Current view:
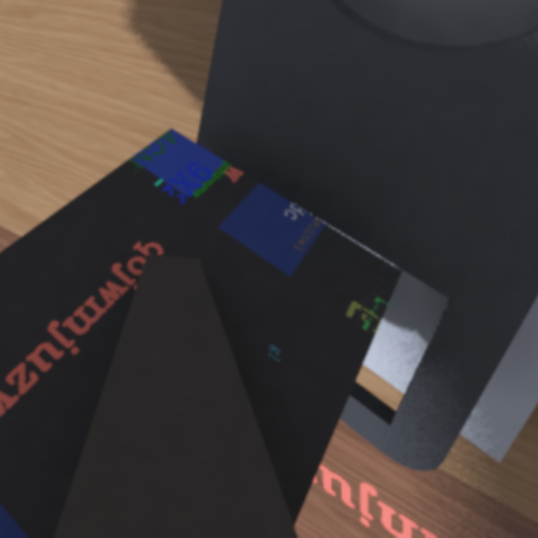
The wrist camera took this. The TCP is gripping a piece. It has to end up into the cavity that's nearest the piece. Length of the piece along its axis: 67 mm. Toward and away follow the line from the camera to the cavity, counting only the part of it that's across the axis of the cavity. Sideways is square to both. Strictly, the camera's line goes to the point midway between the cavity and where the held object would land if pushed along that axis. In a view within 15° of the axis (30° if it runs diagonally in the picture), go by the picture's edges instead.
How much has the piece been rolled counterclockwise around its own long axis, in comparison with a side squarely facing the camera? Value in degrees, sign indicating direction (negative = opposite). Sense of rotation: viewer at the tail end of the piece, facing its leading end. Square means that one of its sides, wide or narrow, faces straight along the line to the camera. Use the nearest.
+14

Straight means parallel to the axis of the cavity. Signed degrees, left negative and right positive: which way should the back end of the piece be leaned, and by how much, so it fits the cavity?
-2°

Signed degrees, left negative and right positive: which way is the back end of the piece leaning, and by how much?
+2°

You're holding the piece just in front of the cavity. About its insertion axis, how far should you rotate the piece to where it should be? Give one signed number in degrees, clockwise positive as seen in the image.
-2°

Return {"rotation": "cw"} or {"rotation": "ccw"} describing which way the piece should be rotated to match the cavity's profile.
{"rotation": "ccw"}

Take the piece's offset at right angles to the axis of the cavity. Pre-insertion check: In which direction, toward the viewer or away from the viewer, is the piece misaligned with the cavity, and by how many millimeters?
Toward the viewer, 10.2 mm

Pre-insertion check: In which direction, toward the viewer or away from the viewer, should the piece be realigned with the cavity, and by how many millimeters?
Away from the viewer, 10.2 mm

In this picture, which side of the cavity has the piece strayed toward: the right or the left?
It has strayed toward the left.

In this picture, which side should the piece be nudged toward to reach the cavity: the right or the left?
It should be nudged toward the right.
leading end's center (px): [253, 260]
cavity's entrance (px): [305, 289]
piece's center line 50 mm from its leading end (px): [79, 485]
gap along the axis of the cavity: 12.9 mm
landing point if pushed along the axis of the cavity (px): [282, 226]
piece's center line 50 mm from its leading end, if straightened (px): [70, 476]
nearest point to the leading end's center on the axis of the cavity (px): [278, 329]
